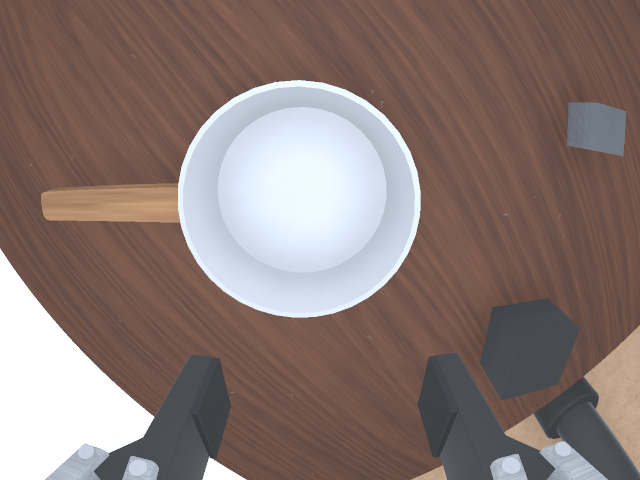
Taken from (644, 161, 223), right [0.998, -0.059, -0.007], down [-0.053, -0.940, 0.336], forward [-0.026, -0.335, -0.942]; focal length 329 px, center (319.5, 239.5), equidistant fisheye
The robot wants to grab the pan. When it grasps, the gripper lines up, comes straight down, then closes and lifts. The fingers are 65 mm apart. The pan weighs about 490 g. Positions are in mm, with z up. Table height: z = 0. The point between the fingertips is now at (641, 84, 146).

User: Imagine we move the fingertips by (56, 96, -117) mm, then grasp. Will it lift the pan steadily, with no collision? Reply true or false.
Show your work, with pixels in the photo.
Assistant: Open fingertips: (353, 91) and (459, 98)
Their height above the table: 30 mm
Way in: a finger hits the pan at (356, 96).
Answer: false
